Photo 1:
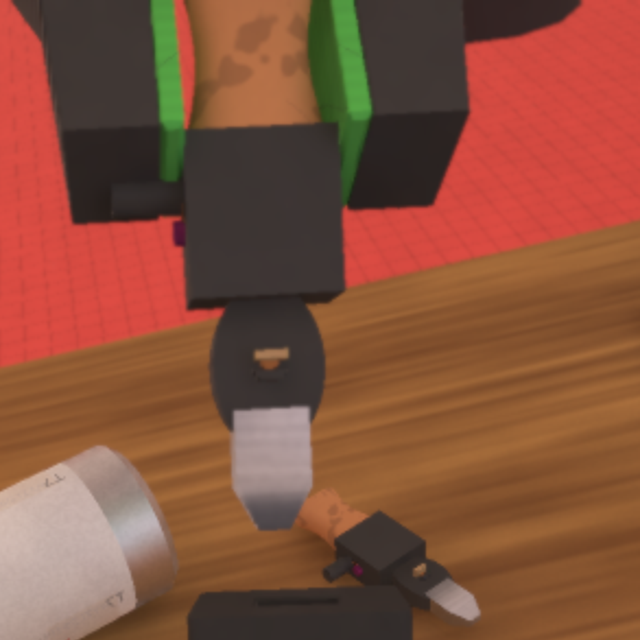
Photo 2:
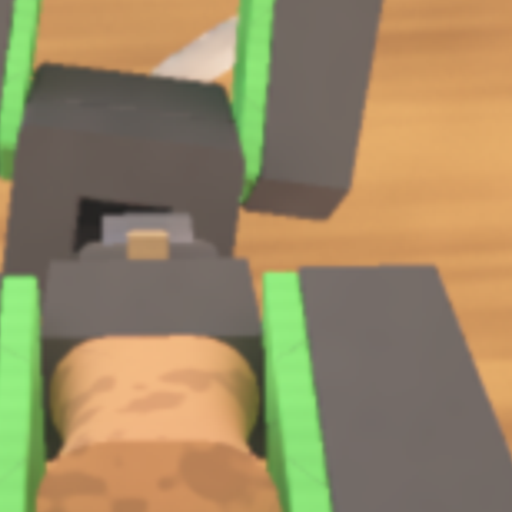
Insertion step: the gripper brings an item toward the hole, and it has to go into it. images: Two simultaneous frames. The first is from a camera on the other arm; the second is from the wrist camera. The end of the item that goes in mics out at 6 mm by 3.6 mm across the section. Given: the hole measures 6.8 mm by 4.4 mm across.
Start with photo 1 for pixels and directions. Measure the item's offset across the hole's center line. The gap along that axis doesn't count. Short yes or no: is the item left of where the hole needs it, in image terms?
Yes
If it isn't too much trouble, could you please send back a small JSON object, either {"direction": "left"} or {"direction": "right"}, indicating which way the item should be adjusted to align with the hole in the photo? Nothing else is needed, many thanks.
{"direction": "right"}
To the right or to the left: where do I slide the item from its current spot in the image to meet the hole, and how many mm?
To the right, 1.6 mm
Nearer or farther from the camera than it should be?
nearer
